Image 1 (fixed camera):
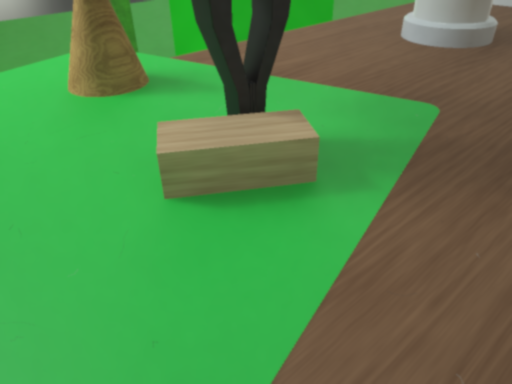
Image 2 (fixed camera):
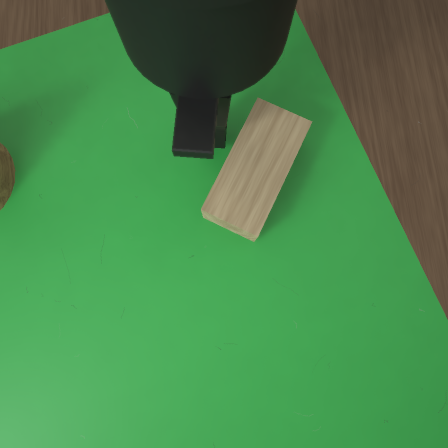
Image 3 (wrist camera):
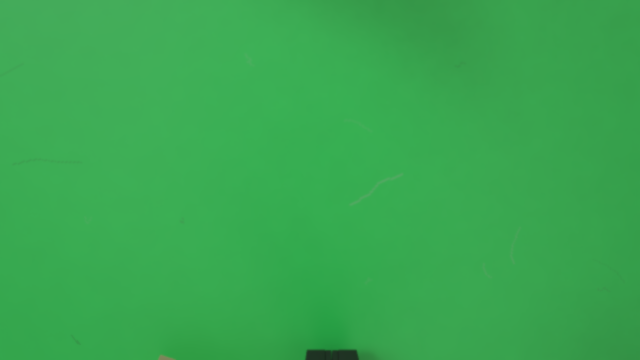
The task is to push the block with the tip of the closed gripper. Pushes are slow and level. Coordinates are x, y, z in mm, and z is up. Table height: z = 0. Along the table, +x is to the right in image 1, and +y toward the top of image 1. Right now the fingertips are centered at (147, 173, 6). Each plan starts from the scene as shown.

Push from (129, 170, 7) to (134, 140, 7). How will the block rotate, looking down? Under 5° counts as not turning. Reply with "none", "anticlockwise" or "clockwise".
anticlockwise

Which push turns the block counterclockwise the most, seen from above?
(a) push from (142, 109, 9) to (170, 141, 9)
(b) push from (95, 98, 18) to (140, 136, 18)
(a)

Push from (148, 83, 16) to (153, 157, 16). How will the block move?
It slides, and turns counterclockwise by about 35° (seen from above).

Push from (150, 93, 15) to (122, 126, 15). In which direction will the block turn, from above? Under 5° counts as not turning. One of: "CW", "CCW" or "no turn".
CW

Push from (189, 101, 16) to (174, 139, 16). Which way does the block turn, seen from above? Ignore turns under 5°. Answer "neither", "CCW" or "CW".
CCW

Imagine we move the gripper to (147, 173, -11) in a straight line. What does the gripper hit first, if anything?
The table

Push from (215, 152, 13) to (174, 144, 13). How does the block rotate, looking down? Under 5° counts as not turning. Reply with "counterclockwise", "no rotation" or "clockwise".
no rotation

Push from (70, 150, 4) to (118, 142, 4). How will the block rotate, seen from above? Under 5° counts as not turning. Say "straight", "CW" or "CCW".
straight

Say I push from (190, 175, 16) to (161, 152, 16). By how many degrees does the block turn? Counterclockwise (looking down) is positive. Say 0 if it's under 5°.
0

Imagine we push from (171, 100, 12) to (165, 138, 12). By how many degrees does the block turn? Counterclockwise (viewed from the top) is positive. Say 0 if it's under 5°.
27

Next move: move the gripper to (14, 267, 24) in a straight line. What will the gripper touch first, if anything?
The cone

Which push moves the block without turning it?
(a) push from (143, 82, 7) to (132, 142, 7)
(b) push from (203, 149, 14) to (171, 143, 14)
(b)

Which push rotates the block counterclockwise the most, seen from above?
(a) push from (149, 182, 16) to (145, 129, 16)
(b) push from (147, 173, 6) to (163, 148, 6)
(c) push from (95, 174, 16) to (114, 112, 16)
(c)

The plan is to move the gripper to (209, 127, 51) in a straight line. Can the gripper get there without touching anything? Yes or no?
No
